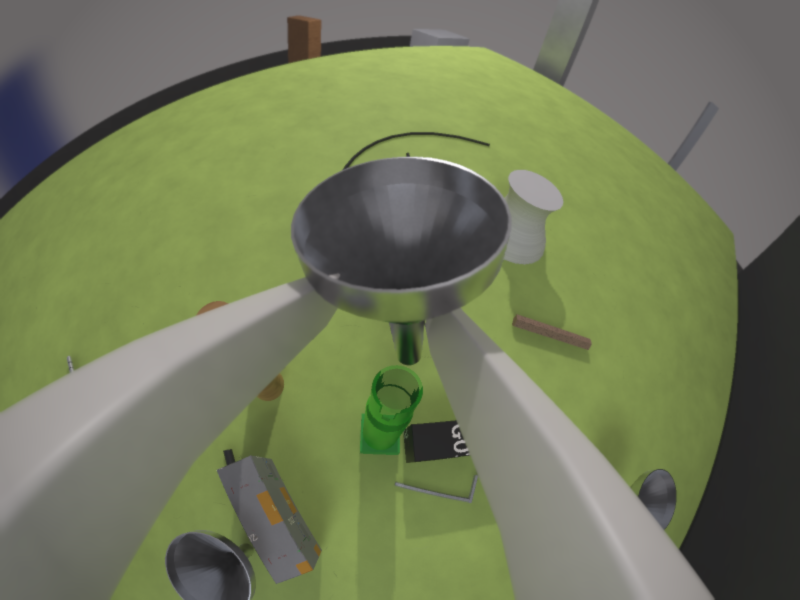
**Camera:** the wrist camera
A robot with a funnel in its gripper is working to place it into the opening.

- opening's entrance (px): (397, 388)
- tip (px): (409, 354)
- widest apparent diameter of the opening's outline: 44 px
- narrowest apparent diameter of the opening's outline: 40 px
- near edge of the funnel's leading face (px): (405, 364)
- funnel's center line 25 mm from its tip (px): (407, 323)
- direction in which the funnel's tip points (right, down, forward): [0.05, 0.61, 0.79]
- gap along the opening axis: 13.7 mm
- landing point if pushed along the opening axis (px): (404, 366)
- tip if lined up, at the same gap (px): (401, 378)

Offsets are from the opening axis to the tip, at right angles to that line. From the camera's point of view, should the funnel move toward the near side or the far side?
Toward the near side.

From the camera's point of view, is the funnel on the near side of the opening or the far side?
The far side.

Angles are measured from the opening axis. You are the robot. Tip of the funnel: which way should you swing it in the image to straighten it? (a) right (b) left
b

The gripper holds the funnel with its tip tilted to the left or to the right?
The tip is tilted to the right.
